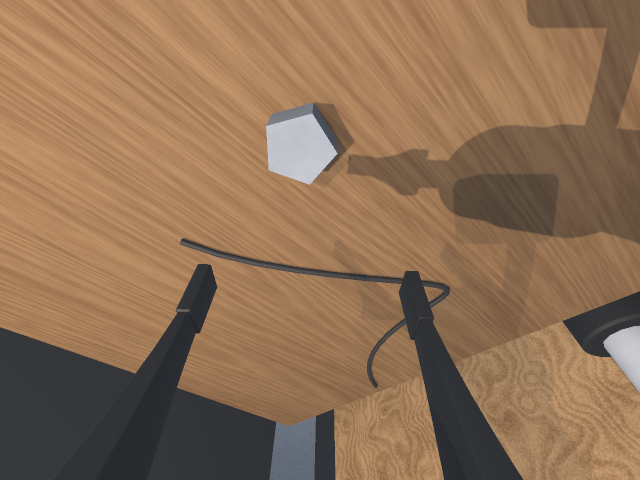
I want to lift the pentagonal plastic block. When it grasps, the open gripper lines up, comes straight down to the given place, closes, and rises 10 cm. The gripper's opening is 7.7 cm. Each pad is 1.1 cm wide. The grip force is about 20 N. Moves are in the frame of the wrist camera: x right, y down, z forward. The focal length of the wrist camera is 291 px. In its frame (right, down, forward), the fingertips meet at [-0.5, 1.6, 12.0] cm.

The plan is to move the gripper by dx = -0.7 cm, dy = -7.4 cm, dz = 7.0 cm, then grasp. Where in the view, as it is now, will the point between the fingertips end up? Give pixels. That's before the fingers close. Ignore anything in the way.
[302, 150]

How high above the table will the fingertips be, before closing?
2.5 cm

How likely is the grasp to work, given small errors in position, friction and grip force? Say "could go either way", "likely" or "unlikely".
could go either way
